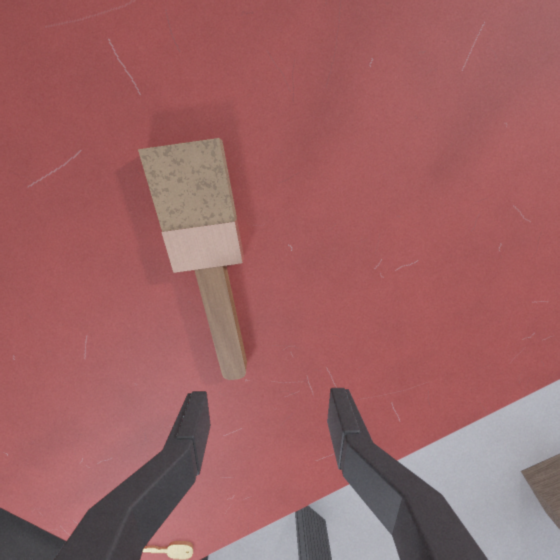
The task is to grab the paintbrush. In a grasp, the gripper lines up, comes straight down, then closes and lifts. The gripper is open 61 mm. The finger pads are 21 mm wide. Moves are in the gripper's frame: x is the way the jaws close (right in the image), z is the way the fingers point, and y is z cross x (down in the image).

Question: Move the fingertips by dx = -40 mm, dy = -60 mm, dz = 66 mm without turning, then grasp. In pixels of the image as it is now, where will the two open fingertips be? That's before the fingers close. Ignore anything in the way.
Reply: (158, 257) and (253, 256)

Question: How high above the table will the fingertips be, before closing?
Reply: 6 mm

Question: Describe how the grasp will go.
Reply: It's held firmly, and lifts cleanly.

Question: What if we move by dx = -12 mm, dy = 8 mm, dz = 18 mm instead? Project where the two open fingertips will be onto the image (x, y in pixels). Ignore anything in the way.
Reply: (194, 393) and (299, 391)

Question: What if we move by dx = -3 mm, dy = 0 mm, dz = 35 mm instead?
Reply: (216, 363) and (312, 361)

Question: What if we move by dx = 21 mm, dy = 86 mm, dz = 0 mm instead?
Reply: (255, 511) and (351, 506)

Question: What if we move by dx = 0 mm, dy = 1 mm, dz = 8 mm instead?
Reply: (212, 398) and (325, 395)

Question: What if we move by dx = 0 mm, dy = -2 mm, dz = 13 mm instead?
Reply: (213, 386) and (323, 384)

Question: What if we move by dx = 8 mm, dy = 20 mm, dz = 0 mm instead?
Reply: (227, 436) and (339, 432)

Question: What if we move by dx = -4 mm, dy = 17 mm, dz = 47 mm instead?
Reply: (218, 372) and (306, 370)

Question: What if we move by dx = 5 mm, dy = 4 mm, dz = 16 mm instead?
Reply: (223, 390) and (330, 387)
